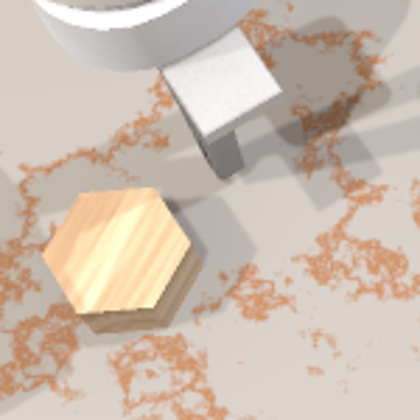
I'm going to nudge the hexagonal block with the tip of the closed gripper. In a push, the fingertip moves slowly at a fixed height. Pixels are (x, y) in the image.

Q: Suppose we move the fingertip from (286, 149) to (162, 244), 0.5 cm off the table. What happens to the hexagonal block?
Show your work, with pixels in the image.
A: In the image, it goes mostly left.
The center of mass is at (124, 261). Projected to the push's height, it's at (128, 267).
The push's line passes through the center of mass.
Pushing left, through the center of mass, slides it with almost no turn.
Answer: It slides along with almost no turn.
